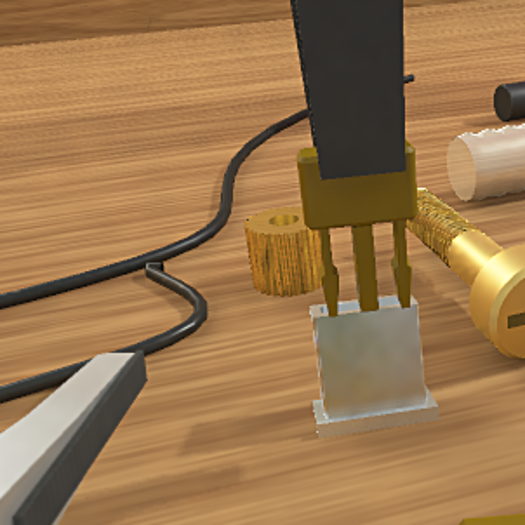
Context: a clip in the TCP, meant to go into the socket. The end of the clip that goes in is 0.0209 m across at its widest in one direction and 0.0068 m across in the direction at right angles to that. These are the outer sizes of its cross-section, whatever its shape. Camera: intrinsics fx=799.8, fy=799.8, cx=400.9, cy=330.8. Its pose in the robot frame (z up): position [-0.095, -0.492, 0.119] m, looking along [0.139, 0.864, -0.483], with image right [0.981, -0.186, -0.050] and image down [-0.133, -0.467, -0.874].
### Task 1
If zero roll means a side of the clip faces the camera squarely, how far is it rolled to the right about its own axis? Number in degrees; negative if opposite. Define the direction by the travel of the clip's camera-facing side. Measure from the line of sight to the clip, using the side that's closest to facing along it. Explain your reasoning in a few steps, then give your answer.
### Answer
Across its tip, its midline runs from [328, 311] to [408, 301]
Square to the camera, that would run from [327, 309] to [408, 302]
So it's rolled about 5° to the right
=> 5
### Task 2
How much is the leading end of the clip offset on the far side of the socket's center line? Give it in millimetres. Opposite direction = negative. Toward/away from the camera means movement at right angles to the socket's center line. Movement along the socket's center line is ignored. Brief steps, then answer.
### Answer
Tip at [368, 306], socket at [363, 304]
Gap along the axis ≈ 3.5 mm
Pushed straight in, it lands at [369, 320]
Its miss has a component of 16.4 px nearer to the camera
Scale that way ≈ 1.07 px/mm
Offset = 16.4 / 1.07 = 15.3 mm
=> -15.3
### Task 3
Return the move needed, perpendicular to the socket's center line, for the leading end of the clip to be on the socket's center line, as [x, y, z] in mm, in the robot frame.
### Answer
[0.4, 15.0, -3.3]
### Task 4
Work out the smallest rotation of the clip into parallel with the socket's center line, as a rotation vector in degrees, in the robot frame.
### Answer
[-11, 0, 0]
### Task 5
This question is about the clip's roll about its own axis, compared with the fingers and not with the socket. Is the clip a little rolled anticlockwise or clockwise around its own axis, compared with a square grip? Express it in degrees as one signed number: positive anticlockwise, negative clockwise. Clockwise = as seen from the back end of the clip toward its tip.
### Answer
0
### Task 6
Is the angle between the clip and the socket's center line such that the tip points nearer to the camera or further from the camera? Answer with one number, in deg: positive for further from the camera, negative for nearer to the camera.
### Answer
11
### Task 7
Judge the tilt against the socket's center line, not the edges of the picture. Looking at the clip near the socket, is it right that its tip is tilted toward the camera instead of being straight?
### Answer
No
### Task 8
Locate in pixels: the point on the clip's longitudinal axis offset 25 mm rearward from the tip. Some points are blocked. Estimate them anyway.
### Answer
[359, 203]
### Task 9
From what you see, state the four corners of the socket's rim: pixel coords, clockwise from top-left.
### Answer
[319, 306], [402, 296], [407, 302], [321, 314]
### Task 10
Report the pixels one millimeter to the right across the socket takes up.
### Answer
4.0
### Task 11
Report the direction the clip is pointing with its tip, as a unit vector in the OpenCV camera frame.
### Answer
[0.06, 0.89, 0.46]
